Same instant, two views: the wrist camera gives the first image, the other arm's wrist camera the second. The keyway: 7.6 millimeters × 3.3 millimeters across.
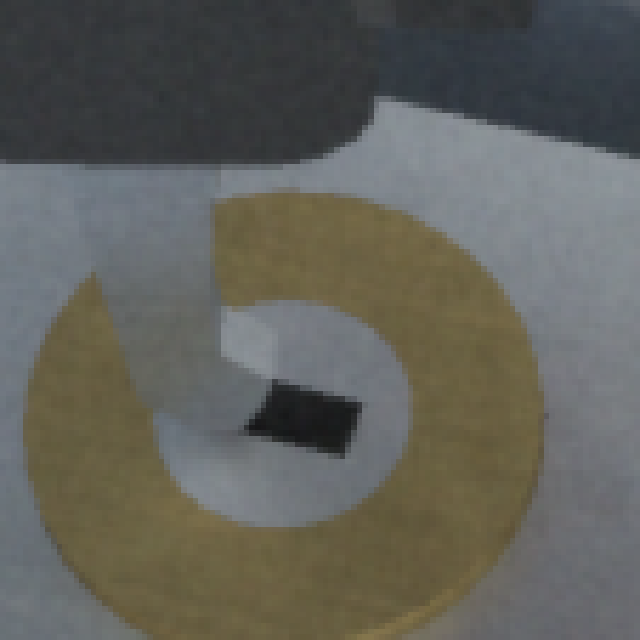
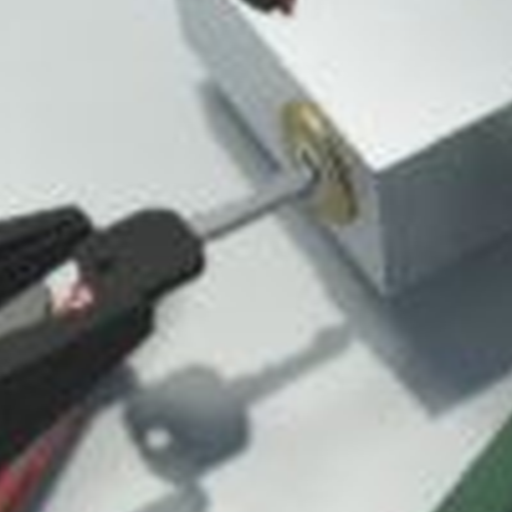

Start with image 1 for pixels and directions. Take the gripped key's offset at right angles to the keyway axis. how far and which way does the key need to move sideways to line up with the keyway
3 mm right
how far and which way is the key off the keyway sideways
3 mm left
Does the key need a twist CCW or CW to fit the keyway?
It needs a 14° twist CW.
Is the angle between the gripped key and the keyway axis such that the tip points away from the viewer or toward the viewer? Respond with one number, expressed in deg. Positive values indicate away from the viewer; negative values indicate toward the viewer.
2
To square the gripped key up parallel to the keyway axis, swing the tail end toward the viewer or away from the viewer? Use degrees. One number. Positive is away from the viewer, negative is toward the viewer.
2
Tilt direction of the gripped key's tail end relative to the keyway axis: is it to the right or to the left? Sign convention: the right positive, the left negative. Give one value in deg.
-1
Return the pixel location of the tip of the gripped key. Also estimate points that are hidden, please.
(220, 406)
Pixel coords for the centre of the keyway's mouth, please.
(283, 413)
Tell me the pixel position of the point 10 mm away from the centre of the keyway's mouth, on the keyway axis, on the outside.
(262, 312)
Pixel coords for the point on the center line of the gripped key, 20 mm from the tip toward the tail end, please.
(161, 205)
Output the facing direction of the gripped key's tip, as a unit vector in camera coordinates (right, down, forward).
[0.02, 0.36, 0.93]
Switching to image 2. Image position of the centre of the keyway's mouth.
(312, 166)
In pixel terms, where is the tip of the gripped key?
(313, 174)
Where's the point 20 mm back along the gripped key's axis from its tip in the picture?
(222, 218)
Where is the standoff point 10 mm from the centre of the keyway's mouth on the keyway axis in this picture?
(267, 188)
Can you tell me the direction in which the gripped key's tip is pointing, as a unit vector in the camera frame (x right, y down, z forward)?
[0.82, -0.39, 0.41]
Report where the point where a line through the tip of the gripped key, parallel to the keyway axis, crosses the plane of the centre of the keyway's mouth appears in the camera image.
(319, 171)
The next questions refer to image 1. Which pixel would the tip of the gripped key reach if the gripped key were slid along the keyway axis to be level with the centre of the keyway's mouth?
(223, 418)
